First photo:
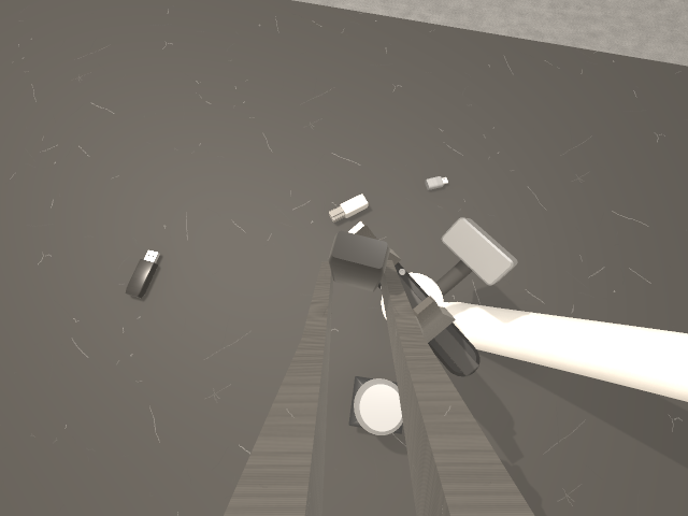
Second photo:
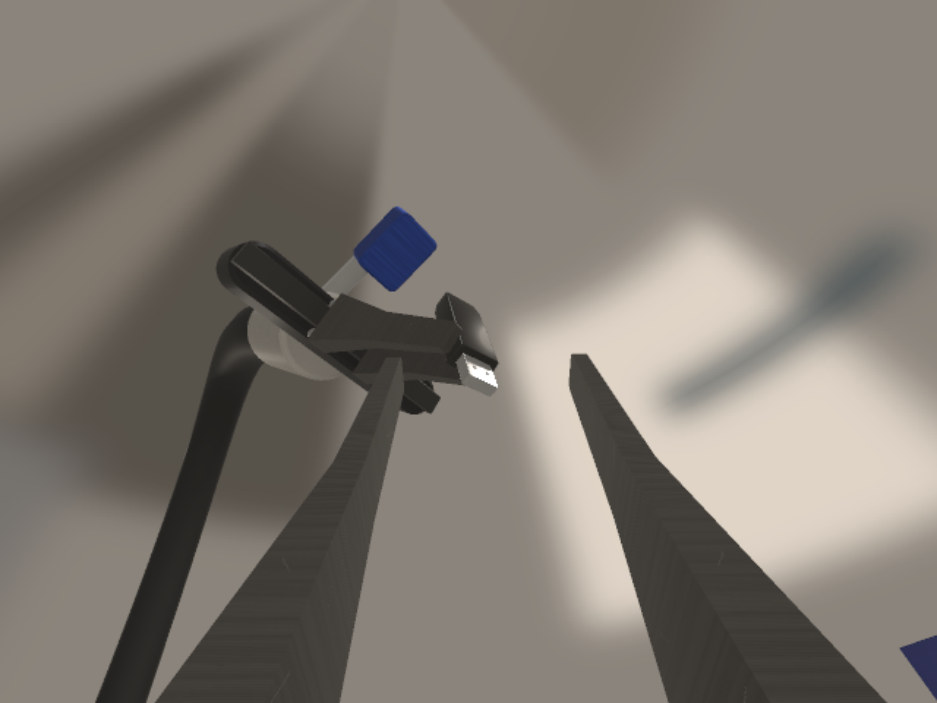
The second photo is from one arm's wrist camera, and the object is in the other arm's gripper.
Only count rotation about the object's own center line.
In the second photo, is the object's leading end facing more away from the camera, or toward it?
Toward
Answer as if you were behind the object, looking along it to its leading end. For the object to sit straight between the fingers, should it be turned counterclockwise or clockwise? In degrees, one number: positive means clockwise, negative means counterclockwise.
-16
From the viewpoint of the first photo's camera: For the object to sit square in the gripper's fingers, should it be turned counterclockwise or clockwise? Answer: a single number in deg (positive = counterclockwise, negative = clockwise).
+16
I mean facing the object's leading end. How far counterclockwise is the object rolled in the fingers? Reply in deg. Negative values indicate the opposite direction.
+16
